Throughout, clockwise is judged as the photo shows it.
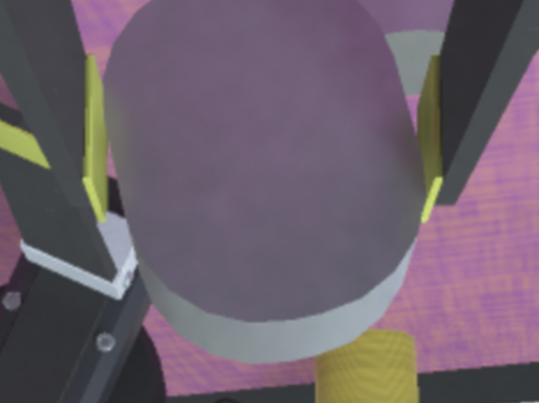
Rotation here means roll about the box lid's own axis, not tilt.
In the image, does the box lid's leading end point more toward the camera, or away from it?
away
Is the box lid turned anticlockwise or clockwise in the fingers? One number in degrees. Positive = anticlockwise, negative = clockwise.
13.0
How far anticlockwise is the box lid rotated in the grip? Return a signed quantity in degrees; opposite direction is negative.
13.0
